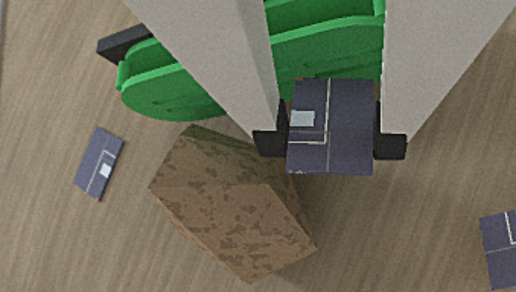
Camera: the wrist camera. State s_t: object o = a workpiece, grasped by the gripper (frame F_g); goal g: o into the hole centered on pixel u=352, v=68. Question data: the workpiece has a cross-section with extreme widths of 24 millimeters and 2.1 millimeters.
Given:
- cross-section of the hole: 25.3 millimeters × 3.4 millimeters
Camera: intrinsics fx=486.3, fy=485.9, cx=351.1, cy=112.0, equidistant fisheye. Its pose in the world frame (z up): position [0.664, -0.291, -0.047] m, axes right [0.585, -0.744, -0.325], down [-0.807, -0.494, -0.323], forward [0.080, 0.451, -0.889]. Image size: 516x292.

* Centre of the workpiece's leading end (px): x=334, y=79
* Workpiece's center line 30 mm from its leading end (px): x=329, y=166
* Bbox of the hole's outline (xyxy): [313, 57, 392, 78]
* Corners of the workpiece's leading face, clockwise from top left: x=295, y=77, x=373, y=78, x=373, y=82, x=296, y=81
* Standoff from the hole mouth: 4.1 mm
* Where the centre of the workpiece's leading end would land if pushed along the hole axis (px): x=333, y=68
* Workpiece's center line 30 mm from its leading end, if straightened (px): x=341, y=174

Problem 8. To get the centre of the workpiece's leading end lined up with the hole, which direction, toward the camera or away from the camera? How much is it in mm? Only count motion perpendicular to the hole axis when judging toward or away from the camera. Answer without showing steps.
Away, 1.2 mm

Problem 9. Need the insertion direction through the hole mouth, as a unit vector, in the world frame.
[0.74, 0.68, 0.00]

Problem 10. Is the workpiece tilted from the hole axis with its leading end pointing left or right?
Right

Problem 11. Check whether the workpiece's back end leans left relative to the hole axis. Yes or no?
Yes

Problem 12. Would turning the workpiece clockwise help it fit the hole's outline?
No.

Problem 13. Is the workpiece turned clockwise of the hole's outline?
Yes.

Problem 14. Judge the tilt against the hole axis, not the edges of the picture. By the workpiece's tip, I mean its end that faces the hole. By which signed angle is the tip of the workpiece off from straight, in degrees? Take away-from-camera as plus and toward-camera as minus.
+12°

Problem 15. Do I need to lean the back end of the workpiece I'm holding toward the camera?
No.

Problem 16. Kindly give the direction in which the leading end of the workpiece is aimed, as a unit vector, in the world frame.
[0.74, 0.64, -0.23]

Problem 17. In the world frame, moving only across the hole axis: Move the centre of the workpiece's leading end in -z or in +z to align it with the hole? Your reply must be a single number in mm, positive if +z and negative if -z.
-2.9
